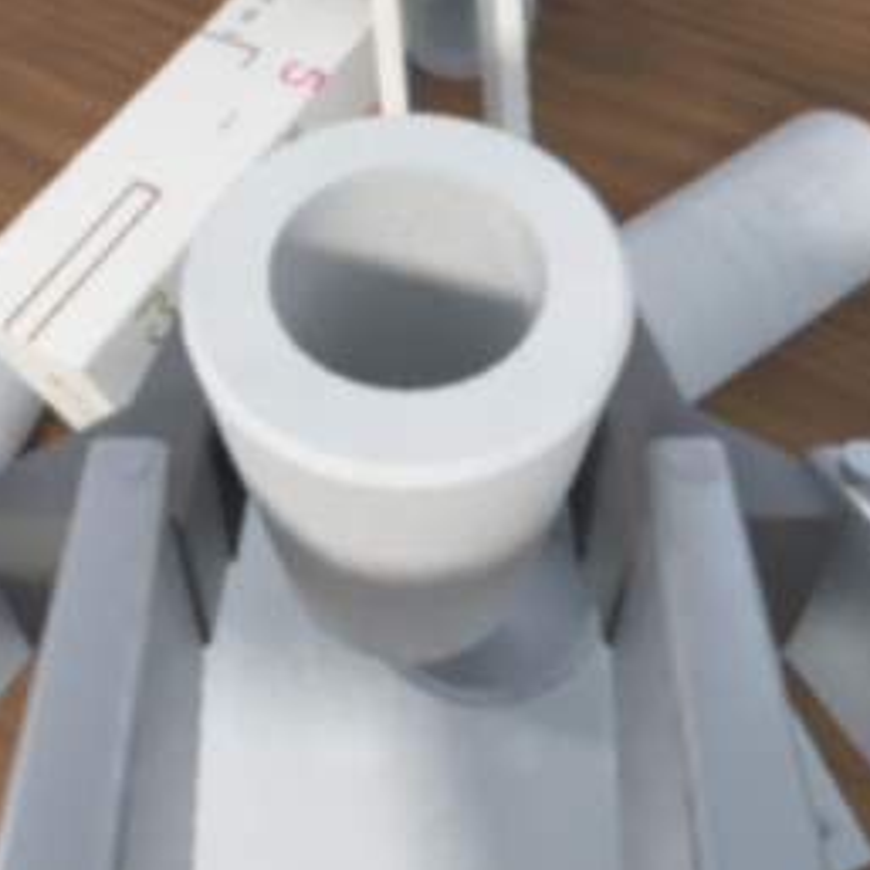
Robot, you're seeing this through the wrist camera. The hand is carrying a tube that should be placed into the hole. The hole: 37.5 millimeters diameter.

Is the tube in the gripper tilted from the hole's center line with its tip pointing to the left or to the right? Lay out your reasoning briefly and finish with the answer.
Tip at (407, 530)
50 mm back along its center line: (407, 354)
If it were straight, that would be at (353, 354)
The difference has a component of 53.1 px to the right
At about 10.61 px/mm, that's 53.1 / 10.61 = 5.0 mm
Its back end leans asin(5.0 / 50) = 6° that way, so its tip points to the left
So: left
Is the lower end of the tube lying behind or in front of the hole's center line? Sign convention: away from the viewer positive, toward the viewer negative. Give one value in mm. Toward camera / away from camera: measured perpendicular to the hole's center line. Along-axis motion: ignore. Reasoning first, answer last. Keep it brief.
Tip at (407, 530), hole at (479, 564)
Gap along the axis ≈ 16.3 mm
Pushed straight in, it lands at (418, 563)
Its miss has a component of 13.4 px away from the viewer
Scale that way ≈ 6.17 px/mm
Offset = 13.4 / 6.17 = 2.2 mm
So: 2.2
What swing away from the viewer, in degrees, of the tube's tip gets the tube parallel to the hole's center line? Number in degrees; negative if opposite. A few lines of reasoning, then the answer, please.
If it were straight, the tube would be seen about 20° from end-on
It's seen about 19° from end-on
Its back end leans 20 - 19 = 1° toward the viewer, so its tip points away from the viewer
So: -1
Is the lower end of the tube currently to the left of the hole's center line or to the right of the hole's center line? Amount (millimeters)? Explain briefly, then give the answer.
Tip at (407, 530), hole at (479, 564)
Gap along the axis ≈ 16.3 mm
Pushed straight in, it lands at (418, 563)
Its miss has a component of 60.1 px to the left
Scale that way ≈ 6.24 px/mm
Offset = 60.1 / 6.24 = 9.6 mm
So: left, 9.6 mm
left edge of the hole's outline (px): (364, 588)
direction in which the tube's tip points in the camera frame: [0.00, 0.52, 0.86]
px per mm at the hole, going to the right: 6.3
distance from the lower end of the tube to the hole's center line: 9.9 mm
